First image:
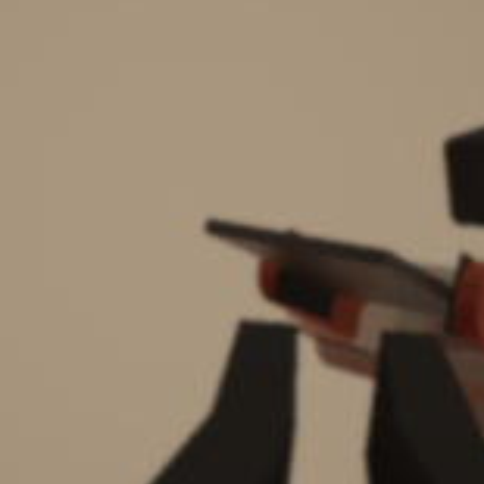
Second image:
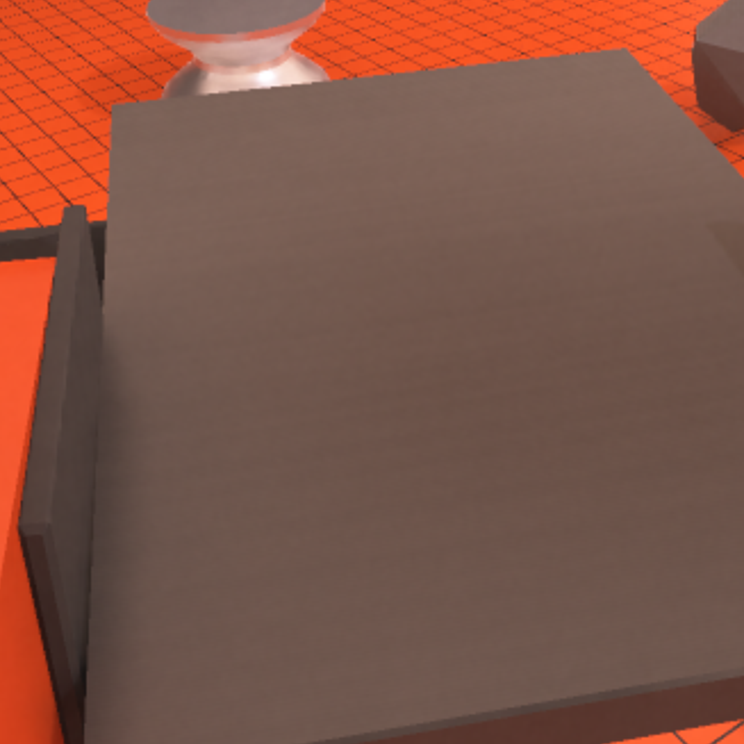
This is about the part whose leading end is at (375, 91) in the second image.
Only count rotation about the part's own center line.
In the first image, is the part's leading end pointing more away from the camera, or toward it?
Toward
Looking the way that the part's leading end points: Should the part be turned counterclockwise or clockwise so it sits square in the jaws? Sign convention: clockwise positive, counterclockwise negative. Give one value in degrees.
2
